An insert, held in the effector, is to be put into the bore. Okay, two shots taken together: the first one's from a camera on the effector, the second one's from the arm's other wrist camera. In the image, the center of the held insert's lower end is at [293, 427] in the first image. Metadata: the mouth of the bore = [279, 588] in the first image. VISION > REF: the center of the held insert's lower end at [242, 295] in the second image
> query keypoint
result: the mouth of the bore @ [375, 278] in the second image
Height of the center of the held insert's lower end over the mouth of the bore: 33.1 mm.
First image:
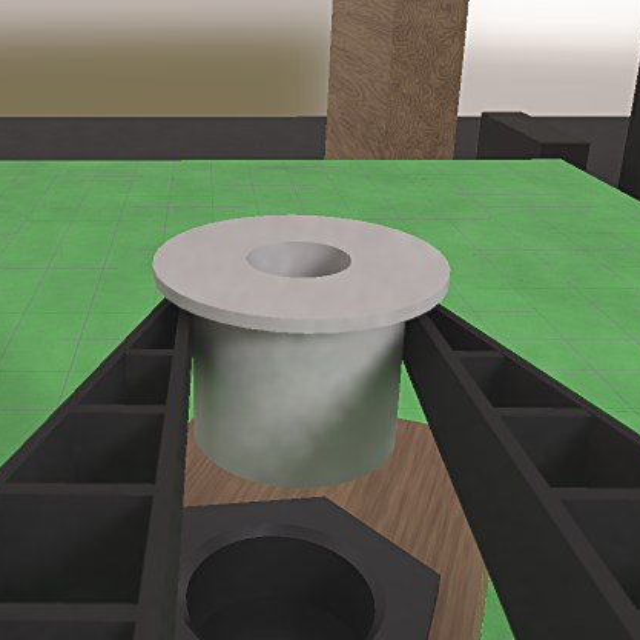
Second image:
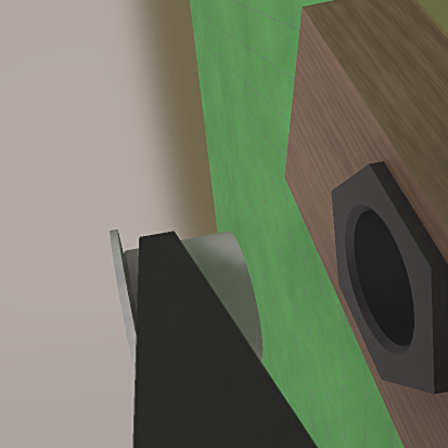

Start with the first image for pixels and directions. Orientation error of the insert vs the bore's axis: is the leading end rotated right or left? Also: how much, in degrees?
0°

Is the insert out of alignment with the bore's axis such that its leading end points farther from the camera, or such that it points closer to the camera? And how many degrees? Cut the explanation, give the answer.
Farther, 1°
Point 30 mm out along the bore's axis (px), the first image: [285, 444]
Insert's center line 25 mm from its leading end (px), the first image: [297, 288]
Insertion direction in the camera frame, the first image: [0.00, 0.94, 0.34]
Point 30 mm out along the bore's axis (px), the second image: [255, 297]
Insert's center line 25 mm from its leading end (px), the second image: [145, 312]
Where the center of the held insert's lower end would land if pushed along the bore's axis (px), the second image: [375, 273]
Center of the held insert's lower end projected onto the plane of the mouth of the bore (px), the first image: [286, 588]
